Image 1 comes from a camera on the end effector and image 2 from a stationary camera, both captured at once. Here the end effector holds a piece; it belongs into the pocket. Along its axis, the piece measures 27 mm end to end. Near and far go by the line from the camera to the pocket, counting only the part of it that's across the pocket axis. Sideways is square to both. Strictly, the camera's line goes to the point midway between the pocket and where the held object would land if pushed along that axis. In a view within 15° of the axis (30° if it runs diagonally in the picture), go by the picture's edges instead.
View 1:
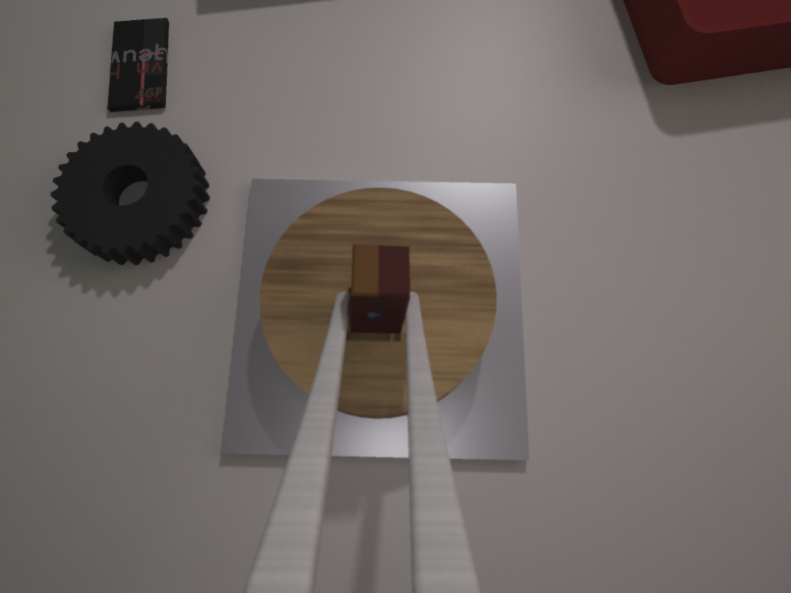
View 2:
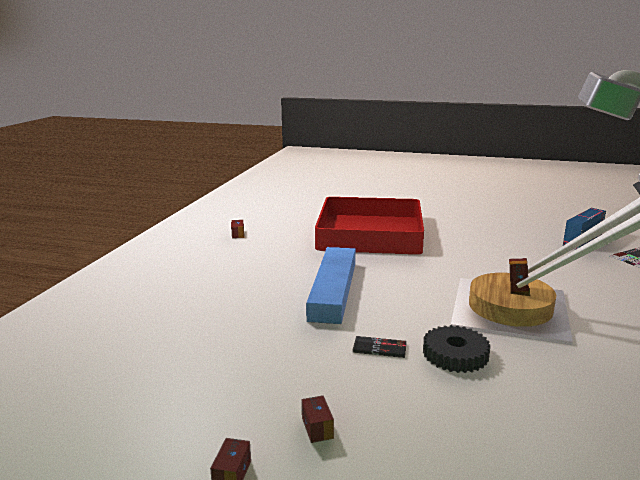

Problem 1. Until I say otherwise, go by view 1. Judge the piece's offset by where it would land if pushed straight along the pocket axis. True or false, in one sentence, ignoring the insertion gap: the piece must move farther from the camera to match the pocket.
False, it must not move farther from the camera.
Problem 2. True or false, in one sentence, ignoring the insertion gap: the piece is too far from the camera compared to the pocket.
True, it is too far from the camera.
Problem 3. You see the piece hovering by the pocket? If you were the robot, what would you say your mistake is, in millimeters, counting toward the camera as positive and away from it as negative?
-0.7 mm
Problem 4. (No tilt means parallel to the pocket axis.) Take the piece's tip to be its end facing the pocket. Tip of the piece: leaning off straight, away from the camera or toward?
Toward
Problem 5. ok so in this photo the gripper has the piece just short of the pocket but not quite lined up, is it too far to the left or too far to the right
too far to the right
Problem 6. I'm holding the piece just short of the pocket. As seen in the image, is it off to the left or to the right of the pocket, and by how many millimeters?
To the right, 0.6 mm
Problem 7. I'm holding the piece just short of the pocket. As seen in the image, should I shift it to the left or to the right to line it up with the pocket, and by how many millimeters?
To the left, 0.6 mm
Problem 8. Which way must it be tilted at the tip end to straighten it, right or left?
right
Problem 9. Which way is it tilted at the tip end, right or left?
left
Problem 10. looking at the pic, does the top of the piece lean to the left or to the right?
right
